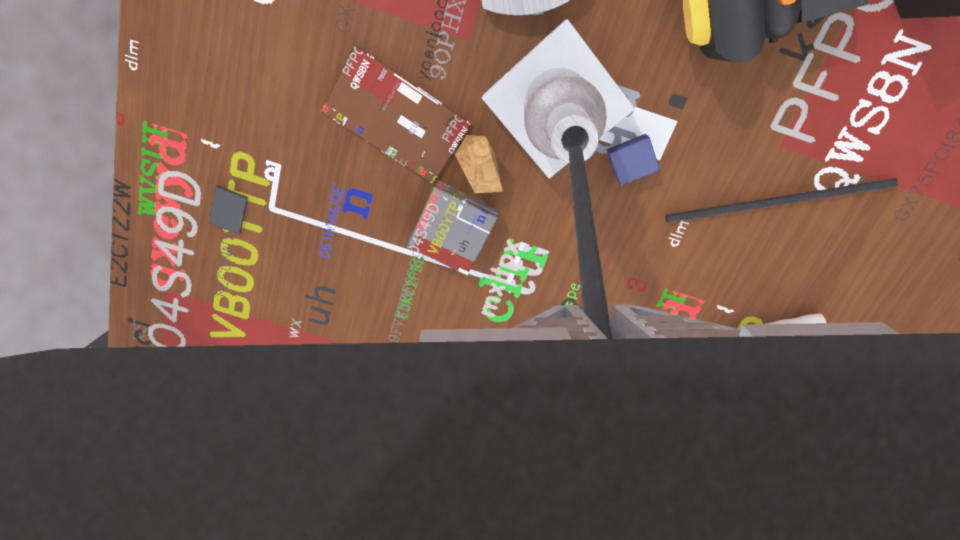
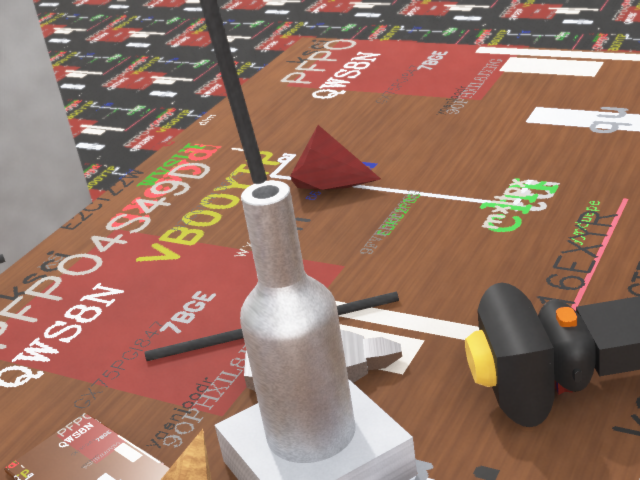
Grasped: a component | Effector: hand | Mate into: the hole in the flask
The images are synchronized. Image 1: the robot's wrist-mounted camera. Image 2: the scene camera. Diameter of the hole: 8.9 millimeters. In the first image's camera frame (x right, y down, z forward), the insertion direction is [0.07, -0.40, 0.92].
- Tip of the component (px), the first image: (575, 153)
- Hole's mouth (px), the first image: (575, 139)
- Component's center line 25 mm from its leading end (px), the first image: (579, 184)
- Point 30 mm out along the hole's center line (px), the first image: (584, 159)
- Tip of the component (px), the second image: (259, 179)
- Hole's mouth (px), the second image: (265, 192)
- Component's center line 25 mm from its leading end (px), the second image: (239, 111)
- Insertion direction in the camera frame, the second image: [0.14, 0.84, 0.52]
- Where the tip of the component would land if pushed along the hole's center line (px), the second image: (263, 196)
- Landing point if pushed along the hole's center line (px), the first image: (574, 149)
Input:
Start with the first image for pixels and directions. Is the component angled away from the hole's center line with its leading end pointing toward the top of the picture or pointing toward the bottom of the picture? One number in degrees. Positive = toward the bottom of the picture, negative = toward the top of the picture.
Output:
-9
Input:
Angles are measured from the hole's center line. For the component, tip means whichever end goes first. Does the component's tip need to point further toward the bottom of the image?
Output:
Yes
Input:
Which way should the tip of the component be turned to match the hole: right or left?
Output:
Left
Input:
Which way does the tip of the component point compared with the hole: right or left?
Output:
Right
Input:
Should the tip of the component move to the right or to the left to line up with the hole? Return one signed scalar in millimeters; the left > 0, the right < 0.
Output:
-0.1
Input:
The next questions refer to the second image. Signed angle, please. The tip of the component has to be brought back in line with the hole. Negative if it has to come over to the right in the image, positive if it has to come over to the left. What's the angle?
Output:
4°
